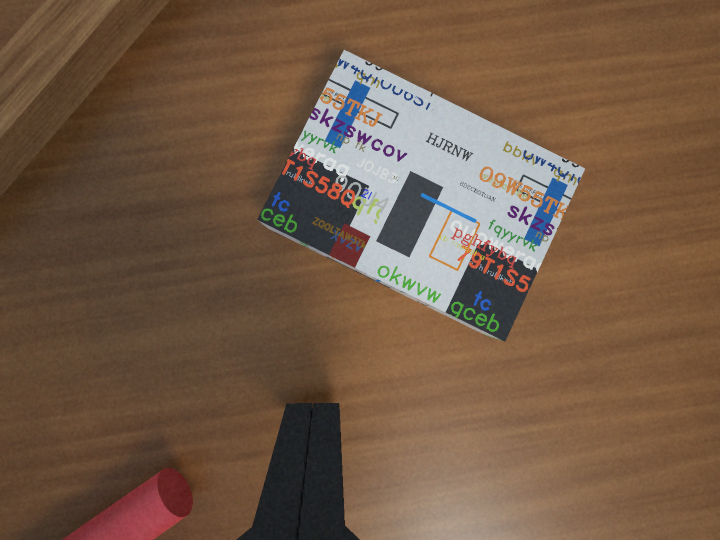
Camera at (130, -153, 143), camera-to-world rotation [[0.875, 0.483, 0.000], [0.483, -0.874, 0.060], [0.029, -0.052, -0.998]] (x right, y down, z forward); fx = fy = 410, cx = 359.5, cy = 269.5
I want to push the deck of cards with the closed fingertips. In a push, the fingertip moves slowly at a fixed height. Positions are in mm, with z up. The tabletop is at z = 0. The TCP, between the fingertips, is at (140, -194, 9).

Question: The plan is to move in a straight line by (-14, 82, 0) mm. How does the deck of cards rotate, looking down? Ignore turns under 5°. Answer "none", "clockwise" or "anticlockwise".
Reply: clockwise

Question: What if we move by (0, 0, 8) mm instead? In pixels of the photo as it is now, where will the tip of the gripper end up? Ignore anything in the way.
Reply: (310, 425)
